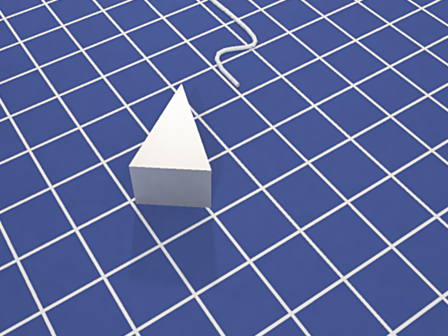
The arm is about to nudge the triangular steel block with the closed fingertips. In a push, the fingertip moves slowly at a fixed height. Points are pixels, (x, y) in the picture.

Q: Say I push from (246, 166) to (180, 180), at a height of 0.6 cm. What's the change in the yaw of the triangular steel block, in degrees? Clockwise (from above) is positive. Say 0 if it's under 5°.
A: 40
